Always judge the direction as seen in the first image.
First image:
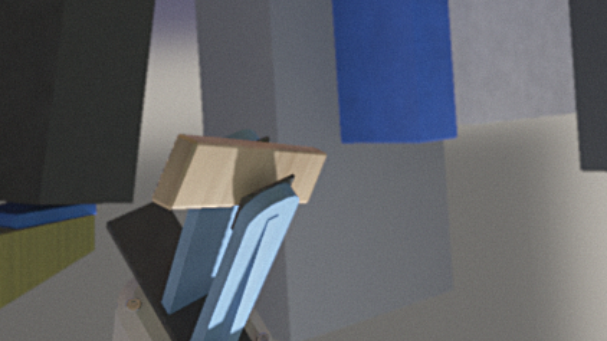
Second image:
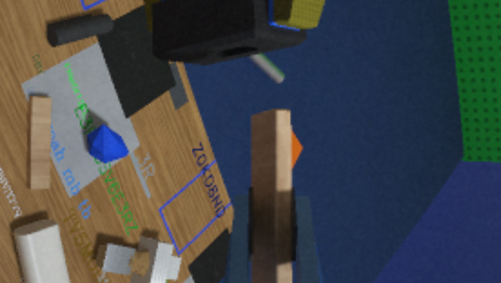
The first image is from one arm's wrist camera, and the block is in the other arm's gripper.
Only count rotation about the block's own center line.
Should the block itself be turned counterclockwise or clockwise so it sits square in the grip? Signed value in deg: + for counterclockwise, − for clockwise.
-29.3
